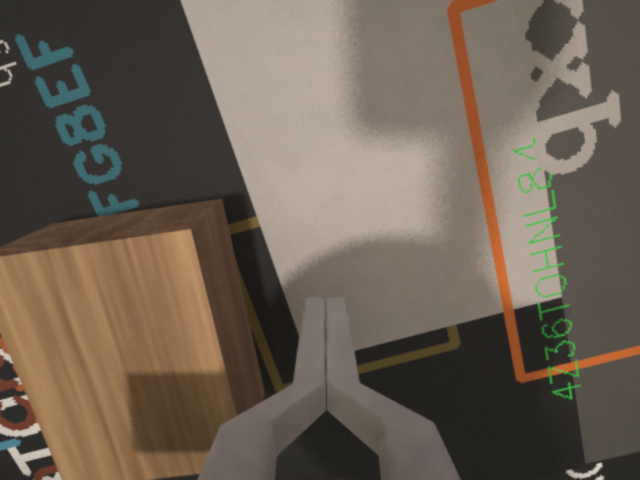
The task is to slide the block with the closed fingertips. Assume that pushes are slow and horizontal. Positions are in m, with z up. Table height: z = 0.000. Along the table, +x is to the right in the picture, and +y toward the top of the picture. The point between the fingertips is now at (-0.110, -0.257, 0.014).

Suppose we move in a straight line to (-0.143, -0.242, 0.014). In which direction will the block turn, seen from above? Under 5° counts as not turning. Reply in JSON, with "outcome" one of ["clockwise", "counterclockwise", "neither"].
{"outcome": "counterclockwise"}

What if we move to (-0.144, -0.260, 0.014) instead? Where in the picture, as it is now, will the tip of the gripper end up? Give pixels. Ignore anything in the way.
(195, 321)
